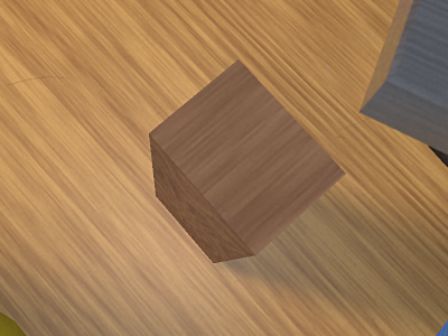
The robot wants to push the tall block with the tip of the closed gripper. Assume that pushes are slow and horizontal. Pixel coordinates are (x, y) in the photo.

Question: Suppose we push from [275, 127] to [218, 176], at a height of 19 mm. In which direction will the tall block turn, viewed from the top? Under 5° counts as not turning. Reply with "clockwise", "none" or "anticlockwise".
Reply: anticlockwise
